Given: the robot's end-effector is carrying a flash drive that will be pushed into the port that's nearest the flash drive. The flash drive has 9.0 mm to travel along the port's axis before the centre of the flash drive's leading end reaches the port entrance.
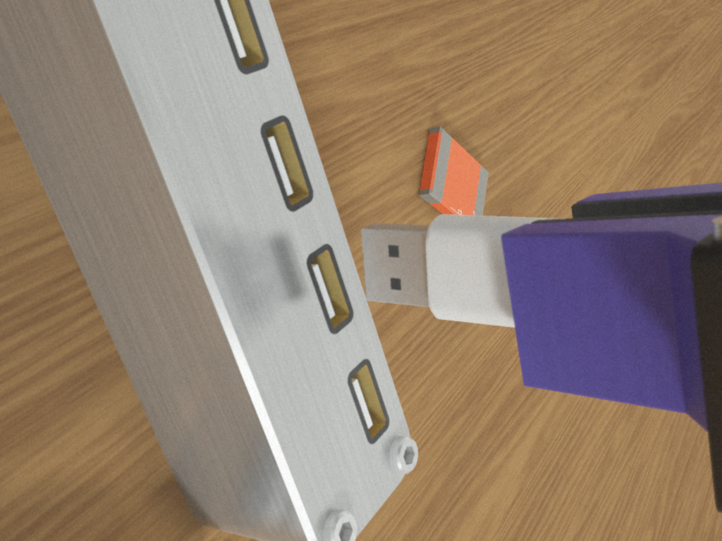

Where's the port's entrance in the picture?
(330,289)

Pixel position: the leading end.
(369,261)

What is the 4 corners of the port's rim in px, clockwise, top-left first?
(310,261), (327,249), (350,315), (333,329)

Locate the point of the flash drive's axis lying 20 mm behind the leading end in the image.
(487,270)

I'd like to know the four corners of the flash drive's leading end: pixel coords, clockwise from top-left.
(360,228), (373,222), (378,293), (365,301)

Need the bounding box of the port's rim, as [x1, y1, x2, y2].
[310, 249, 350, 329]

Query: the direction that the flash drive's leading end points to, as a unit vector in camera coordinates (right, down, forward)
[-0.87, -0.07, 0.49]

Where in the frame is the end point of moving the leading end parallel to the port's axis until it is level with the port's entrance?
(327,264)

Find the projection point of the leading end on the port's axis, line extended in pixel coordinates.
(373,287)

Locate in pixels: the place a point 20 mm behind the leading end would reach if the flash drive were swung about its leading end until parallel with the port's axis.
(479,254)

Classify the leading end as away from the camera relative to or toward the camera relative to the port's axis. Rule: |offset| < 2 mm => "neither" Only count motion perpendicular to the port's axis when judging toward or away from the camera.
neither

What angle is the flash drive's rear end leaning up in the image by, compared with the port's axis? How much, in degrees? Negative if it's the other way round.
-7

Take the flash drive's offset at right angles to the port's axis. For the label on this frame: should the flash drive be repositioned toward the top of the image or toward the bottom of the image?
Bottom

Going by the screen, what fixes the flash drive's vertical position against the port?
Bring it lower

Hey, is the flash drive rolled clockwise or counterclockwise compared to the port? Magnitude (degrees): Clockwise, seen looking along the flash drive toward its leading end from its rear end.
Clockwise, 10°

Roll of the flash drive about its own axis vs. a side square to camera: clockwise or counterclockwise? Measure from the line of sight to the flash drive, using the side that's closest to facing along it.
Counterclockwise

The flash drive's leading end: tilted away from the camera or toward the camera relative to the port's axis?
Toward

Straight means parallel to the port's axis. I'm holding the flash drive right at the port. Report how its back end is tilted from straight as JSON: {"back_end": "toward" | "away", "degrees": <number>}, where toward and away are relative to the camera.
{"back_end": "away", "degrees": 8}

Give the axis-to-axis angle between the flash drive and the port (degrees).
11°
